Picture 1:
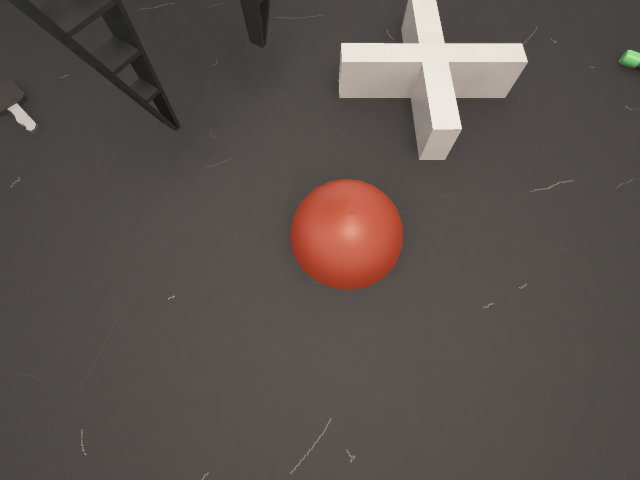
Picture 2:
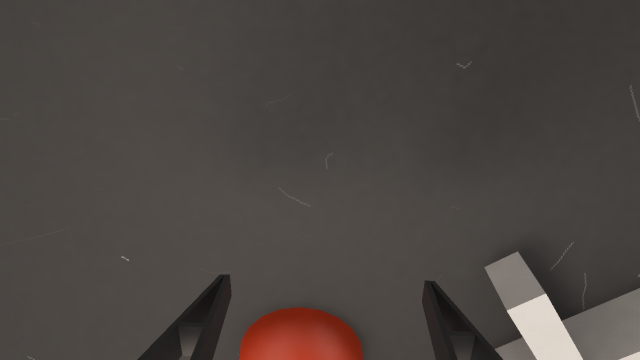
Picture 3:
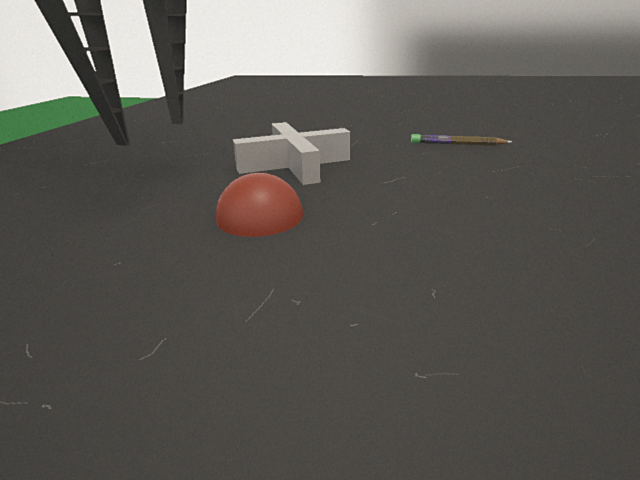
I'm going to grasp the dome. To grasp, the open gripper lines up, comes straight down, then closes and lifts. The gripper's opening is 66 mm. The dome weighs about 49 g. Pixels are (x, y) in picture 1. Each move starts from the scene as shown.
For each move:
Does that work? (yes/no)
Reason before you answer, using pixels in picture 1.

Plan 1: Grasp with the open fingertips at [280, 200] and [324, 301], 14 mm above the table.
Way in: clear.
The fingers overlap it by 9 mm from their tips.
They meet a corner or a slope.
That's too steep for friction to hold.
Answer: no

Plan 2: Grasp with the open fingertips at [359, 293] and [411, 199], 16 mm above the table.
Way in: clear.
The fingers overlap it by 12 mm from their tips.
They meet a corner or a slope.
That's too steep for friction to hold.
Answer: no
